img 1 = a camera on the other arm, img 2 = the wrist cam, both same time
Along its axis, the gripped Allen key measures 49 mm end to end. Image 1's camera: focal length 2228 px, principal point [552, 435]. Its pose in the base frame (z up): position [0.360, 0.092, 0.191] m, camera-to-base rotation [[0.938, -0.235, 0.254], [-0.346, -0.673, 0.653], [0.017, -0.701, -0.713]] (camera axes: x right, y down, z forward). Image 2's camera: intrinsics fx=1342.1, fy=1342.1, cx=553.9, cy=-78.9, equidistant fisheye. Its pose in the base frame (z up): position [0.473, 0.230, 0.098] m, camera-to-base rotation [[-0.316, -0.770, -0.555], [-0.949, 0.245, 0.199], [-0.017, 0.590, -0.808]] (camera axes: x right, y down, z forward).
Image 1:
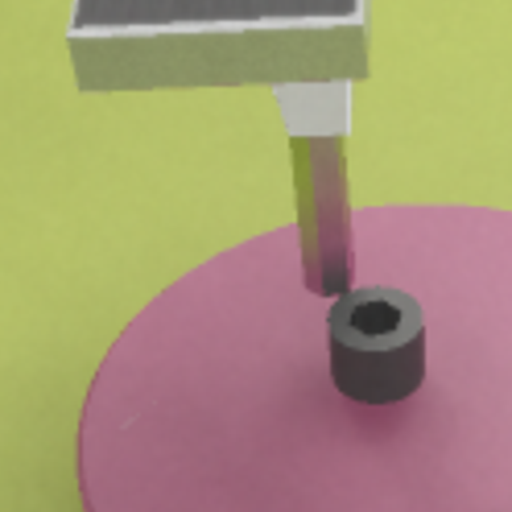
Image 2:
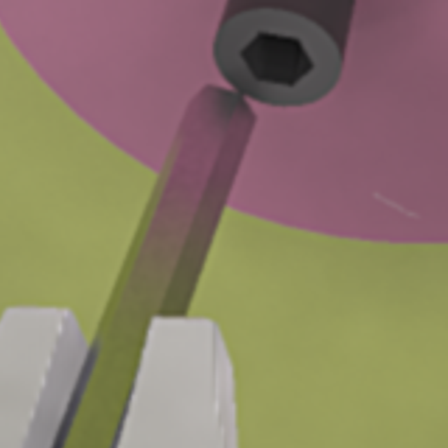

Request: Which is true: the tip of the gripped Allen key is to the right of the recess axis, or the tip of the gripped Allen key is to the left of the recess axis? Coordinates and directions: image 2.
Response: left
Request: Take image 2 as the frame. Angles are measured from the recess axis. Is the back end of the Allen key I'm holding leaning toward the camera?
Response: No.
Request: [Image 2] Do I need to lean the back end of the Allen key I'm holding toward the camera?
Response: Yes.
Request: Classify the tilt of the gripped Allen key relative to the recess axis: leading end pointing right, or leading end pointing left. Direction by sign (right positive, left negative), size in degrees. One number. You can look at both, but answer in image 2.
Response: 4
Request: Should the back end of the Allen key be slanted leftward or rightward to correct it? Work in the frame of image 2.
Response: It should be slanted rightward.
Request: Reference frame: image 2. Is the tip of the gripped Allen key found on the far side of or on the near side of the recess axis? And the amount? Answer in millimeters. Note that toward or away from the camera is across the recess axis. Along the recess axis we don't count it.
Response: far side, 6.9 mm
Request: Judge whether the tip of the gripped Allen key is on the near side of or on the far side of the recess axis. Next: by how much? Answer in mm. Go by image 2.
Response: far side, 6.9 mm
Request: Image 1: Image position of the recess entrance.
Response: [375, 318]
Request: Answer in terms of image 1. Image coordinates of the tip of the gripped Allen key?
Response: [330, 284]
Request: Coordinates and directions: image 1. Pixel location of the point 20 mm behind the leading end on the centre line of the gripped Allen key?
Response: [316, 140]
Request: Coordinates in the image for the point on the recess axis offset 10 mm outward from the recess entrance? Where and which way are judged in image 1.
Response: [372, 252]
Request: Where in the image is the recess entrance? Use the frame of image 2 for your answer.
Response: [276, 59]
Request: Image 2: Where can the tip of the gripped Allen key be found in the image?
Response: [224, 106]
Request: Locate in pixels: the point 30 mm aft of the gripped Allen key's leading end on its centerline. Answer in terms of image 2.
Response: [117, 390]
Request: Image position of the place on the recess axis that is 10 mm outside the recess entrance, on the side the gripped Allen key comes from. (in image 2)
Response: [255, 143]
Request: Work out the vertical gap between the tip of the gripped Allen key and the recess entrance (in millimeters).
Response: 0.4 mm
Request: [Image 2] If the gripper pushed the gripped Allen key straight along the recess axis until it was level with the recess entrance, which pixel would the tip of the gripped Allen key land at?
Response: [225, 103]
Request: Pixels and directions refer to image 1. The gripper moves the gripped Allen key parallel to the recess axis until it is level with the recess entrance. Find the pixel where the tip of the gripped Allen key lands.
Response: [330, 287]
